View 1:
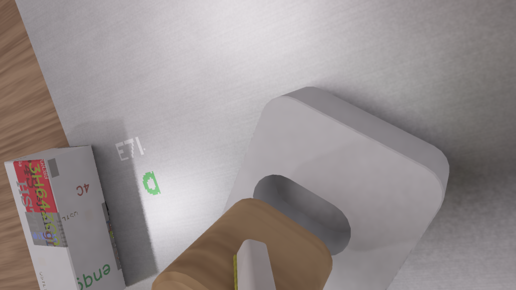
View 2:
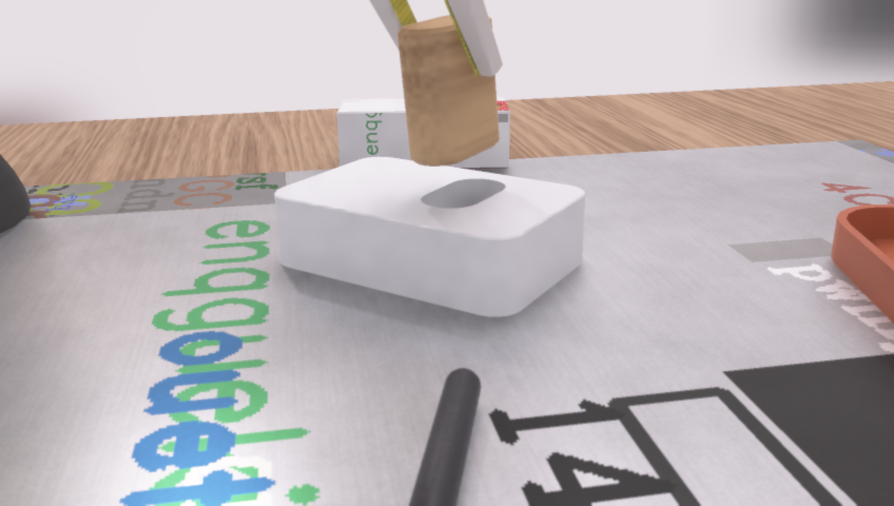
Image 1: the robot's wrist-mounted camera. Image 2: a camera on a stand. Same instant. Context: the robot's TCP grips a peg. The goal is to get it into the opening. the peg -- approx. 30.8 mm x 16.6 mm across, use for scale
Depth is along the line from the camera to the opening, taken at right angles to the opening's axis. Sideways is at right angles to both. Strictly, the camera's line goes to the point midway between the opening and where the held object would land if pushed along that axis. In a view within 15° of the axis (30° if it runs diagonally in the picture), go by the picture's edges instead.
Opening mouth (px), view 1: (299, 215)
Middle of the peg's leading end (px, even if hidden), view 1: (280, 239)
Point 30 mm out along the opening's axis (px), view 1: (250, 266)
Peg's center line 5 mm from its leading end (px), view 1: (272, 249)
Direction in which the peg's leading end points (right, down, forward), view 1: [0.42, -0.31, 0.86]
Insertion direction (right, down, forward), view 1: [0.45, -0.24, 0.86]
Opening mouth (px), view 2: (464, 192)
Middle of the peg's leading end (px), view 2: (456, 152)
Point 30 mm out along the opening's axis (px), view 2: (464, 86)
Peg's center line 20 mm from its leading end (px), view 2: (450, 81)
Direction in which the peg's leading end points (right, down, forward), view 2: [0.08, 0.93, 0.36]
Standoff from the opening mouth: 11.5 mm
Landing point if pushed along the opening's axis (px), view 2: (456, 191)
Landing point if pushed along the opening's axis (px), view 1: (296, 222)

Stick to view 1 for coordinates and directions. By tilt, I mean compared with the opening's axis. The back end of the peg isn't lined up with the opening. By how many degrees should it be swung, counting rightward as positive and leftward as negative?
-4°

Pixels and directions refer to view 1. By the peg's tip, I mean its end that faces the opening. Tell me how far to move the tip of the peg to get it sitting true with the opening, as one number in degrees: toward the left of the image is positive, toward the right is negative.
-4°

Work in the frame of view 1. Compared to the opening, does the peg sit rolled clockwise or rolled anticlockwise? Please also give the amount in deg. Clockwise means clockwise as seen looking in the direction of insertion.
5° clockwise

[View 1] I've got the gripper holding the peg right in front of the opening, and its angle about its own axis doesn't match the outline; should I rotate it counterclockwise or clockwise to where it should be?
Rotate it 5° counterclockwise.

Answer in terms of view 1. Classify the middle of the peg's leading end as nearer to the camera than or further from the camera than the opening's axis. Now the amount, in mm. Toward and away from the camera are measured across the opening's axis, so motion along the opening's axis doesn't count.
2.6 mm further

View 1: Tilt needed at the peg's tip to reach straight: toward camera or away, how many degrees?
Away, 2°

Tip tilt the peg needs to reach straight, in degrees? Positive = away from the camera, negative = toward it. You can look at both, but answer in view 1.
+2°
